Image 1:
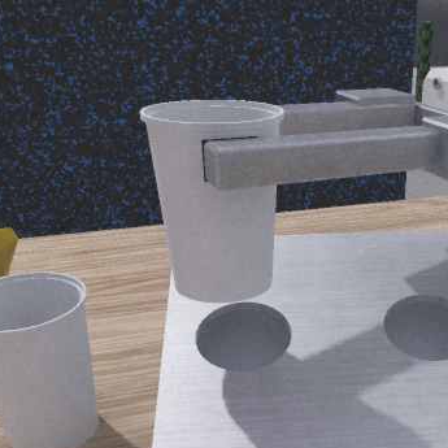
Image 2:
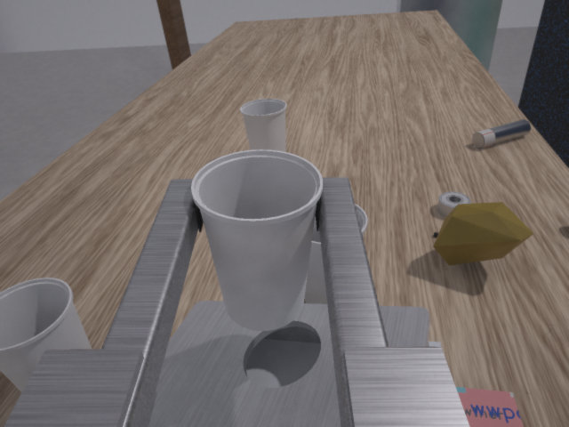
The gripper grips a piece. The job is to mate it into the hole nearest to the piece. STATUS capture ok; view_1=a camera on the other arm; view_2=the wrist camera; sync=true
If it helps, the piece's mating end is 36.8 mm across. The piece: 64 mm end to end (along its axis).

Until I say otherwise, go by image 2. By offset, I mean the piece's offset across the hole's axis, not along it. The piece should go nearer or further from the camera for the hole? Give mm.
Nearer, 5 mm.
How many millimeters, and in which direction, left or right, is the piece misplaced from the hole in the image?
3 mm, right
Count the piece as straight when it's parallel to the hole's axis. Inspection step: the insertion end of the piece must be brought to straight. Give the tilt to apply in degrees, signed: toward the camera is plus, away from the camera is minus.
13°
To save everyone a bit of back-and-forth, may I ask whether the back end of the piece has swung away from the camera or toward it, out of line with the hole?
Toward
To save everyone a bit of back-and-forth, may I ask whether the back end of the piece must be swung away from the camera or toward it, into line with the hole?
Away
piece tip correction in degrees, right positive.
14
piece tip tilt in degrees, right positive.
-14
